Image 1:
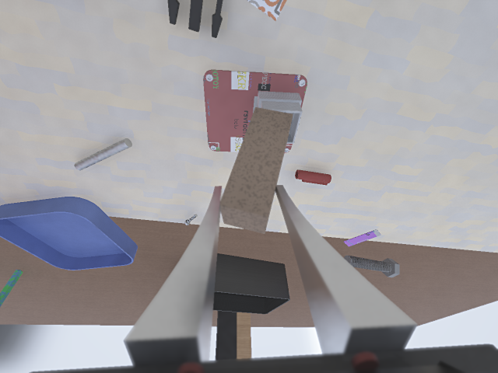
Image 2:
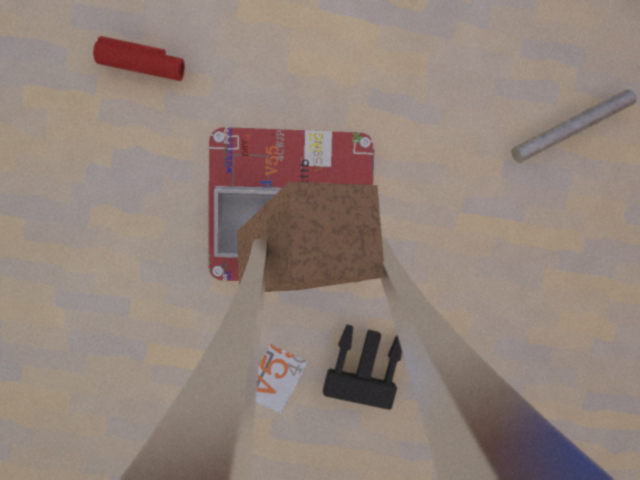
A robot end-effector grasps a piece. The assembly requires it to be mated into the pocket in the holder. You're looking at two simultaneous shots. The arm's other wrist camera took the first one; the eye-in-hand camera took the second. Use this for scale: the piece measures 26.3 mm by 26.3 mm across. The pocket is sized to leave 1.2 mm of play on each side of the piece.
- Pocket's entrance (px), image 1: [279, 128]
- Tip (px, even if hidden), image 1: [272, 124]
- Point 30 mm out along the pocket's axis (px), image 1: [284, 149]
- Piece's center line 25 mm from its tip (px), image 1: [264, 150]
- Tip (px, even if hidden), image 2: [268, 261]
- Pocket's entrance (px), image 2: [248, 223]
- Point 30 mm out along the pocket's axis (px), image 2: [241, 227]
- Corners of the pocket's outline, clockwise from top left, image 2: [218, 192], [279, 194], [278, 254], [217, 253]
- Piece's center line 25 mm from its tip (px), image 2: [284, 254]
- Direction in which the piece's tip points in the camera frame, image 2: [-0.35, 0.15, 0.92]
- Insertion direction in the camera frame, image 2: [-0.07, -0.08, 0.99]
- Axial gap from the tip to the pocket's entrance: 20 mm
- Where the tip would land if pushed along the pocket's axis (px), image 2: [270, 255]
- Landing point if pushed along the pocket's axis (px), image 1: [269, 110]
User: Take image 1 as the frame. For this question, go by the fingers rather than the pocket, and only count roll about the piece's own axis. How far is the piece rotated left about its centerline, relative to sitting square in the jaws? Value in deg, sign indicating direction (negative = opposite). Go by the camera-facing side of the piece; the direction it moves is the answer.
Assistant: 2
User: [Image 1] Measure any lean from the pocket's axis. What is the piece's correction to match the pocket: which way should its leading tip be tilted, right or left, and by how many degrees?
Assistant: Left, 20 degrees
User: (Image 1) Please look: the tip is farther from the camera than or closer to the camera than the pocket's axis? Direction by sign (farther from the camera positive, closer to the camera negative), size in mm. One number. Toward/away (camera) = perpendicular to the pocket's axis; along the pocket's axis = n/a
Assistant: -18
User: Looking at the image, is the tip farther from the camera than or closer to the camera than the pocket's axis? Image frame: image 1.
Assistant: Closer
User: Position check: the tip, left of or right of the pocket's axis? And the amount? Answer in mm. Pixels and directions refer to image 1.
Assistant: 5 mm left
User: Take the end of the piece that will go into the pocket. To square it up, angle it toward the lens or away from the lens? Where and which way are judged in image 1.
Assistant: Away from the lens
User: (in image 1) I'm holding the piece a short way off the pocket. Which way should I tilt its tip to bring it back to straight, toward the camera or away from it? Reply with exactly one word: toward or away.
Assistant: away
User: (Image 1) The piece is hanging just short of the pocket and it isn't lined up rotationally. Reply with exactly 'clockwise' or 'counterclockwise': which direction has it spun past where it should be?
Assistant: counterclockwise
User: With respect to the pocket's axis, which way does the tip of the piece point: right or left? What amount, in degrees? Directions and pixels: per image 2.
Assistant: 17 degrees left
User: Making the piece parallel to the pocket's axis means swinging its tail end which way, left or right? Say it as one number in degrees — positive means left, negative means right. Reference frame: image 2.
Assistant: 17
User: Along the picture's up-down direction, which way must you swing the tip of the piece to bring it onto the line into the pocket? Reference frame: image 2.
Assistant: Upward
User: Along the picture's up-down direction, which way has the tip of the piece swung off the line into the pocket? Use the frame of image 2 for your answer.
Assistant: Downward
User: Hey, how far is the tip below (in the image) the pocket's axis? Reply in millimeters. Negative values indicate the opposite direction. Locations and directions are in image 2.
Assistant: 15
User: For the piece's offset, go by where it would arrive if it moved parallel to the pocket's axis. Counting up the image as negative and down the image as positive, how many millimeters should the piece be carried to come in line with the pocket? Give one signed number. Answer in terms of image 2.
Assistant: -15 mm
